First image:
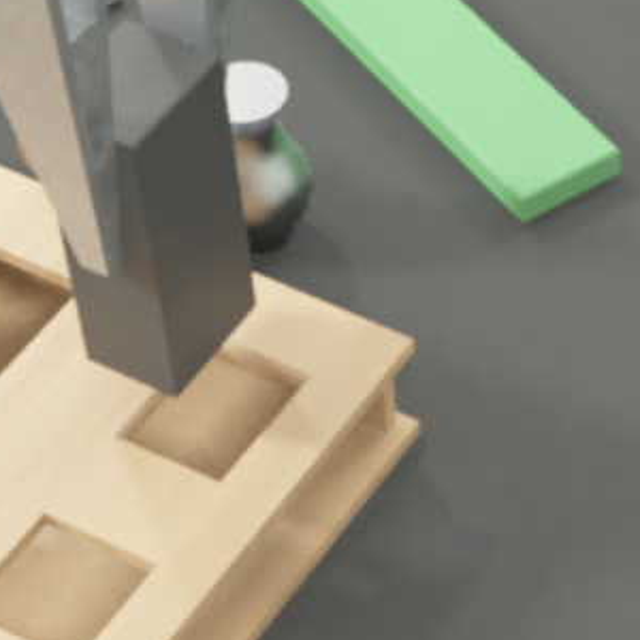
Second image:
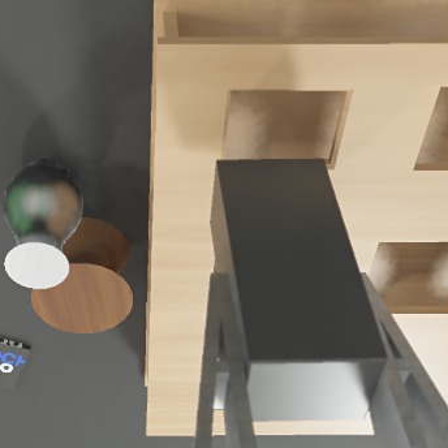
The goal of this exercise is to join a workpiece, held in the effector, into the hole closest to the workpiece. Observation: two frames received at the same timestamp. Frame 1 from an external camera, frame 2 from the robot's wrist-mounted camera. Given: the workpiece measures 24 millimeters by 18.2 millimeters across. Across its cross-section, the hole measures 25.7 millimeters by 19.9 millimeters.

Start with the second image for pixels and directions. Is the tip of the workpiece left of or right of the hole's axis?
left
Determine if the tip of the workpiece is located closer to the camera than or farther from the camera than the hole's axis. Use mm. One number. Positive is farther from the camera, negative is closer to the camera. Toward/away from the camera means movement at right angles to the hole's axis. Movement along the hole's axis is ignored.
8.4
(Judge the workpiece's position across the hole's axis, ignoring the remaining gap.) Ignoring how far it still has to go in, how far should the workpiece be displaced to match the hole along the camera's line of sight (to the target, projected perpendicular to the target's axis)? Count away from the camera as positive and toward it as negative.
-8.4 mm
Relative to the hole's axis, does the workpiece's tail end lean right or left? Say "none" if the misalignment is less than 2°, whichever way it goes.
none
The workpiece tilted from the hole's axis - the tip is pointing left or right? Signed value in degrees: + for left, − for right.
1
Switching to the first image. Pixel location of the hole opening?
(214, 406)
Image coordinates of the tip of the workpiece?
(173, 334)
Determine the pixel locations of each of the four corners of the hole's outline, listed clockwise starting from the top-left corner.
(208, 336), (305, 377), (220, 479), (121, 434)
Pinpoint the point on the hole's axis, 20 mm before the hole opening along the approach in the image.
(202, 325)
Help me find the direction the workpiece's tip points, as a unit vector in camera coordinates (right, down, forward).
[0.00, 0.66, 0.75]
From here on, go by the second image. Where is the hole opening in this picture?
(283, 131)
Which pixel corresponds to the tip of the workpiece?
(264, 190)
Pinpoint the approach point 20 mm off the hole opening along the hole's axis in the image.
(297, 185)
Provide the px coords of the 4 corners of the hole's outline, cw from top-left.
(231, 93), (348, 92), (331, 166), (223, 166)
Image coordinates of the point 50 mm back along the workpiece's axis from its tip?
(302, 358)
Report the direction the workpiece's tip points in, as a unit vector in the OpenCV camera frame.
[-0.03, -0.73, 0.68]
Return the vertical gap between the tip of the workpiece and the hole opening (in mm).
8.7 mm
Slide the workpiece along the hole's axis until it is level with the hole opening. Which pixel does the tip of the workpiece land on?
(259, 167)
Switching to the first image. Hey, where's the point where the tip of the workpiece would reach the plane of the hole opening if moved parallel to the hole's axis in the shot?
(178, 368)
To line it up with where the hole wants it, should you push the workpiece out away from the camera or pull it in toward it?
Pull in
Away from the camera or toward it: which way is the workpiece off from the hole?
away
